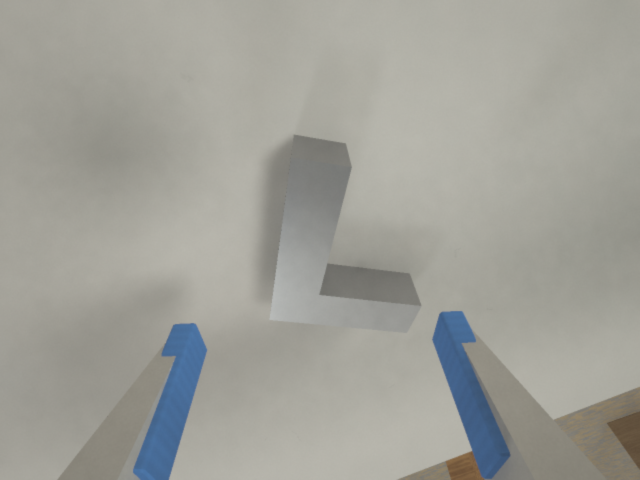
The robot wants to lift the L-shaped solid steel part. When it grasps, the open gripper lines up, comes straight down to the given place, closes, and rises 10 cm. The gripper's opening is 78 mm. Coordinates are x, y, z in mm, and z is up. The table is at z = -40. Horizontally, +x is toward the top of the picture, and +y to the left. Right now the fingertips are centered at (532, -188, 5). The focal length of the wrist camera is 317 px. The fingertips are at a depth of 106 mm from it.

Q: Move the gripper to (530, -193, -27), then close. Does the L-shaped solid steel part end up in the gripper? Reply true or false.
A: true

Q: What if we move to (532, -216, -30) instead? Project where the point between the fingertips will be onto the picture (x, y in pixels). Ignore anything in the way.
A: (384, 263)

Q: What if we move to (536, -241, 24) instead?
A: (507, 375)

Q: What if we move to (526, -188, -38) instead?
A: (316, 262)

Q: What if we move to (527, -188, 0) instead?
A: (318, 331)

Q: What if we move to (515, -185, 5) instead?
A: (310, 360)

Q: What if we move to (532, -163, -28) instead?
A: (257, 268)

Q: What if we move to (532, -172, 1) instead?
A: (271, 324)
